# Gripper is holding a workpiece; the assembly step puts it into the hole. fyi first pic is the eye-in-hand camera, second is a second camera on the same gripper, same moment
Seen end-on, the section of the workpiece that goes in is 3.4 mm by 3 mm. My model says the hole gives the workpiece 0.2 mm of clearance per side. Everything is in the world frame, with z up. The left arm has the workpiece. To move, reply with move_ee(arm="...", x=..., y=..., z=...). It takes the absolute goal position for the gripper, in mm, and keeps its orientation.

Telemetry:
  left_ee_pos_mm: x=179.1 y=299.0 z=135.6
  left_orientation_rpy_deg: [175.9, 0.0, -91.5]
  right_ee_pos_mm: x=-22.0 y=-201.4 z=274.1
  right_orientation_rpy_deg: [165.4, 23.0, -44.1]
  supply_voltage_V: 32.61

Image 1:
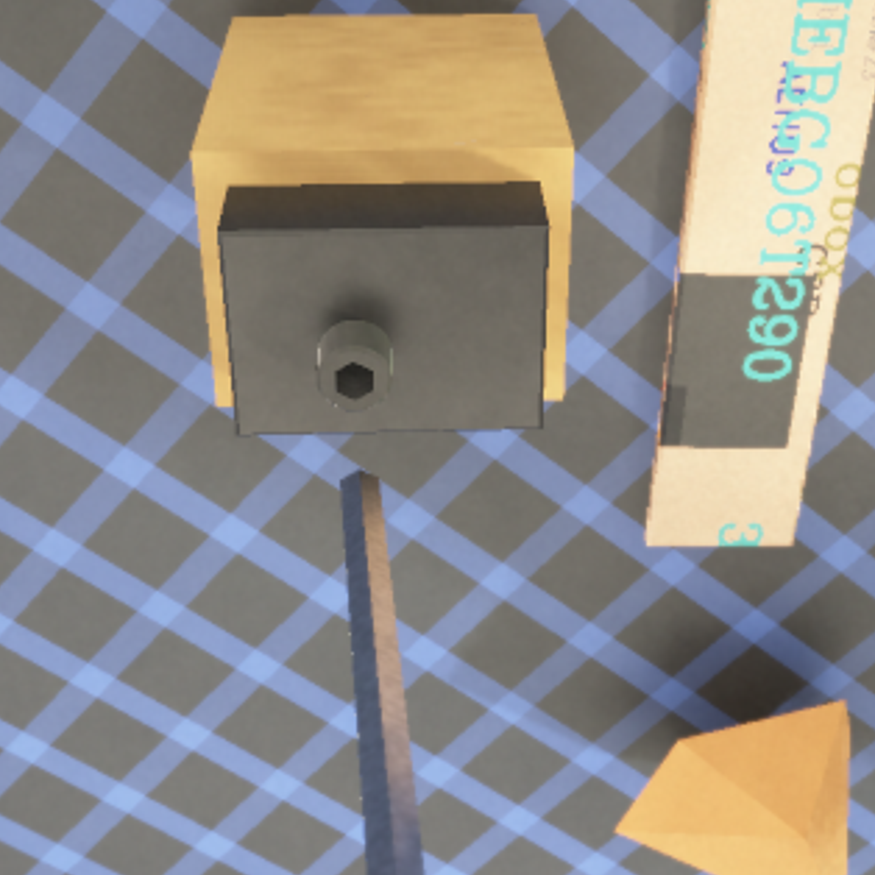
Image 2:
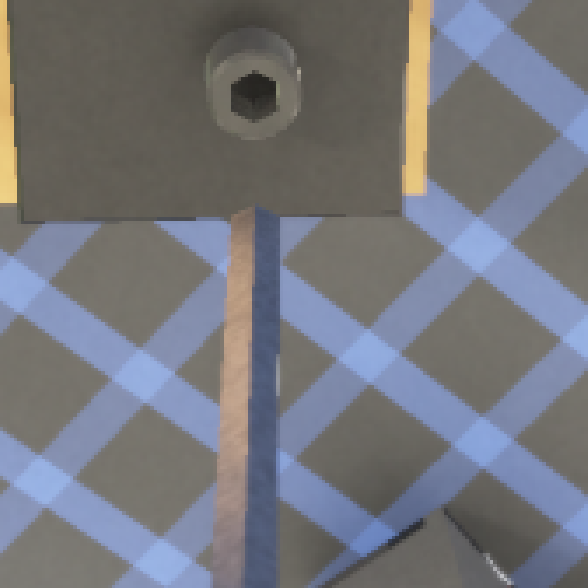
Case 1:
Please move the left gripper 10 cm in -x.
move_ee(arm="left", x=79.1, y=299.0, z=135.6)
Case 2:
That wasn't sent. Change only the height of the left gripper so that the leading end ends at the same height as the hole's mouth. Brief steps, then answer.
Now at x=179.1 y=299.0 z=135.6
Move by x=0.0 y=0.0 z=-17.9
x: 179.1 + 0.0 = 179.1
y: 299.0 + 0.0 = 299.0
z: 135.6 - 17.9 = 117.7
Answer: move_ee(arm="left", x=179.1, y=299.0, z=117.7)
